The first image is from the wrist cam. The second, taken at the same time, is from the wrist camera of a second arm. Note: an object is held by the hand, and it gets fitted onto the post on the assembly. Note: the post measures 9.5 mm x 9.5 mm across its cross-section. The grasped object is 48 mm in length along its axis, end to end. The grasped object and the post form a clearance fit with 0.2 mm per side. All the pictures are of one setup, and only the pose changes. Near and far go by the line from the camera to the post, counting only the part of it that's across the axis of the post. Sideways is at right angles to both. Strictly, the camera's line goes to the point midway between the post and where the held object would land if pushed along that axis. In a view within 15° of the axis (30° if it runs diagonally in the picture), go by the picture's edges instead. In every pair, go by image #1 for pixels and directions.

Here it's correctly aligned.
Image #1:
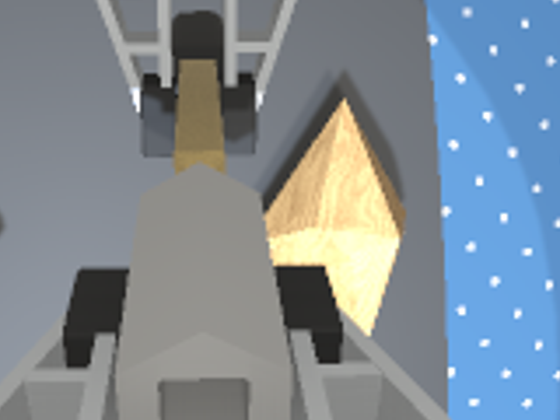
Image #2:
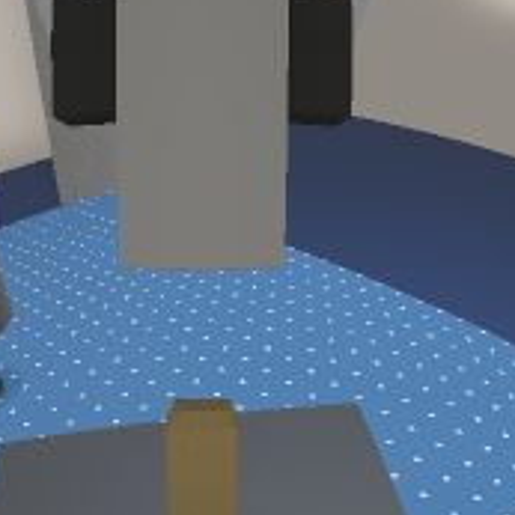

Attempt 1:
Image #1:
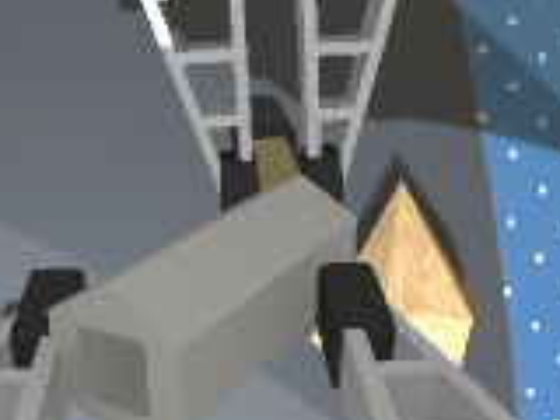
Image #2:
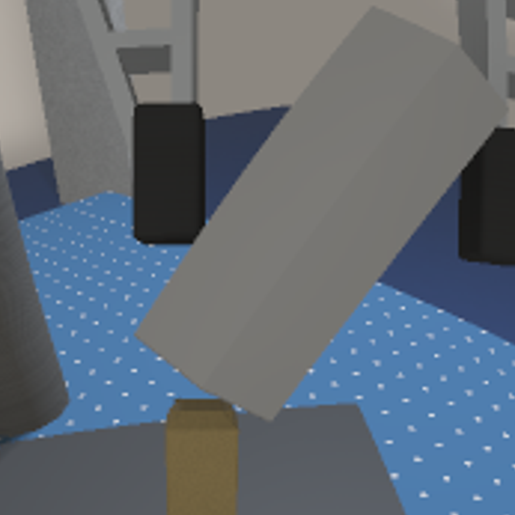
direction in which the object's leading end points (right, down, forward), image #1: [0.53, -0.32, 0.79]

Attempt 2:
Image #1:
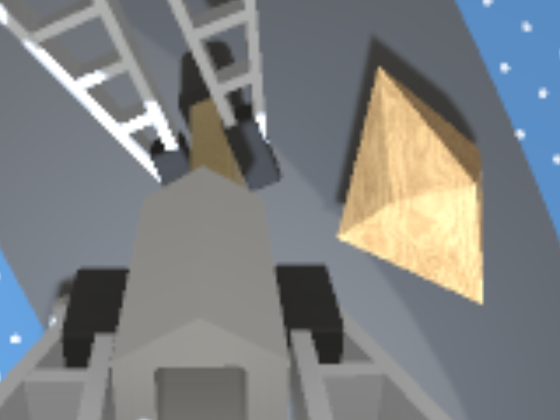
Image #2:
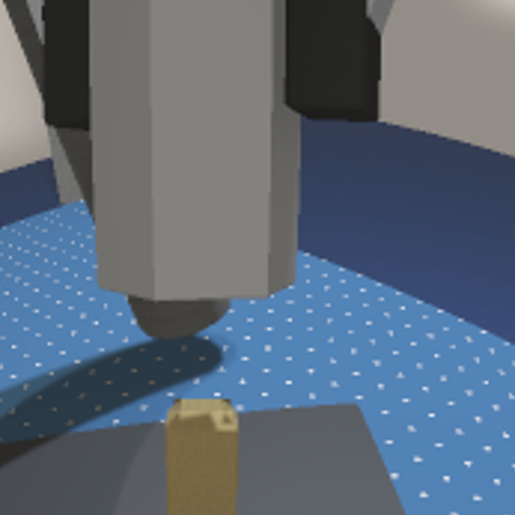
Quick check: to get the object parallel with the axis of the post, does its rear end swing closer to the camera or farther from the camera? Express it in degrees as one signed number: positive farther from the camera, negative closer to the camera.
3
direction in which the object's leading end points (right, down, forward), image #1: [-0.01, -0.42, 0.91]

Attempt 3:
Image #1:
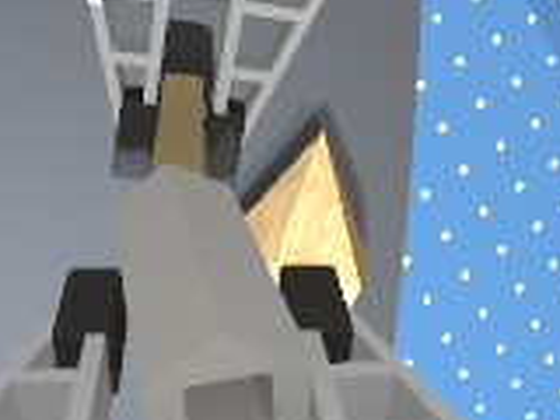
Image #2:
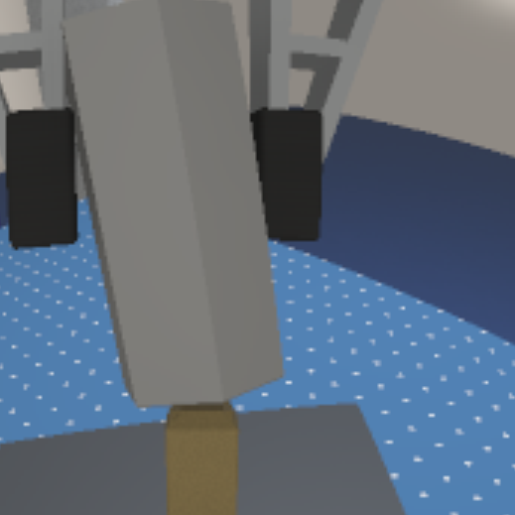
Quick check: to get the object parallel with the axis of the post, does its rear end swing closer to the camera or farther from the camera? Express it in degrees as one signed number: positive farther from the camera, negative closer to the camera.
0
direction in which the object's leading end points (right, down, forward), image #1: [-0.18, -0.47, 0.87]
